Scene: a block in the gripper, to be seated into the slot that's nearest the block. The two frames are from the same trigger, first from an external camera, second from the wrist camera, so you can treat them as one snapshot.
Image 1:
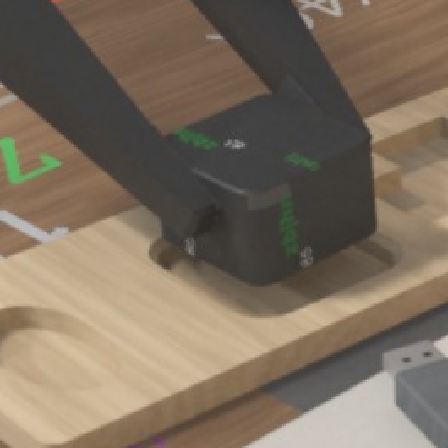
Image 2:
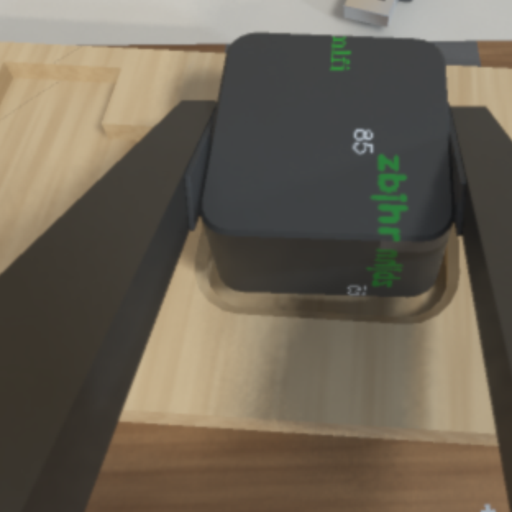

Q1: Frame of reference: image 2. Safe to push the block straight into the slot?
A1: Not yet. Twist the block 2° clockwise, as seen from its top. Shift the block 2.2 mm further from the camera. Then push it straight in.
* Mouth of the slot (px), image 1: (276, 252)
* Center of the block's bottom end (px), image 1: (270, 233)
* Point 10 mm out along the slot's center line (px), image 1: (274, 216)
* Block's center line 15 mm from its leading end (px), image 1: (264, 178)
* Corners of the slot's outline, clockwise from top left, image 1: (142, 249), (291, 189), (410, 255), (258, 321)
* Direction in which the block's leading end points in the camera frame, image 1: [0.04, 0.83, 0.55]
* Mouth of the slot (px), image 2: (333, 194)
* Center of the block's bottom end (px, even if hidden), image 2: (331, 193)
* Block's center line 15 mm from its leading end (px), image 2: (332, 154)
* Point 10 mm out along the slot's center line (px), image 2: (332, 168)
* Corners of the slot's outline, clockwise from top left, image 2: (240, 96), (446, 107), (450, 315), (196, 300)
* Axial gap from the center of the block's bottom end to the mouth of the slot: 4.2 mm
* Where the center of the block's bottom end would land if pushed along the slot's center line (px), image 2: (332, 204)
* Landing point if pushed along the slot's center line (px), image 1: (270, 248)
